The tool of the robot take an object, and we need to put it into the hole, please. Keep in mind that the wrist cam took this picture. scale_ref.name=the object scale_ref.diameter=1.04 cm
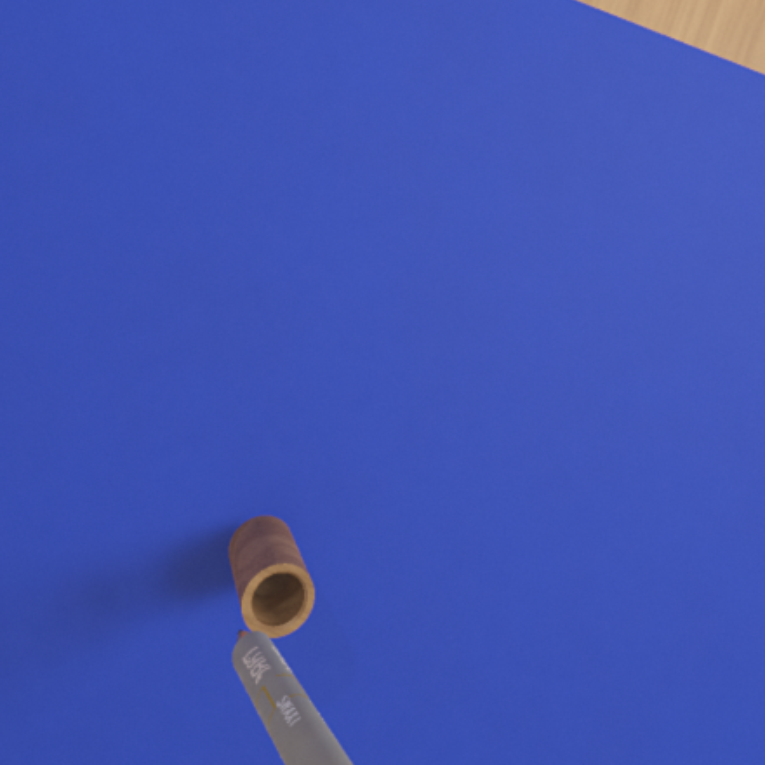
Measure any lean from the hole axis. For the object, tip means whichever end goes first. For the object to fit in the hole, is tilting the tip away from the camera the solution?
No
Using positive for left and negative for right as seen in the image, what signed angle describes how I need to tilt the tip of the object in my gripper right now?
-7°
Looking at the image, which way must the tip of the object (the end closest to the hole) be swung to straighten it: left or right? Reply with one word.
right
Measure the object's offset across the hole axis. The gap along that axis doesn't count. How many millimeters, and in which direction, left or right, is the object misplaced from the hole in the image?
12.0 mm, left
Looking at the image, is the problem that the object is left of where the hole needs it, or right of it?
It's left of it.
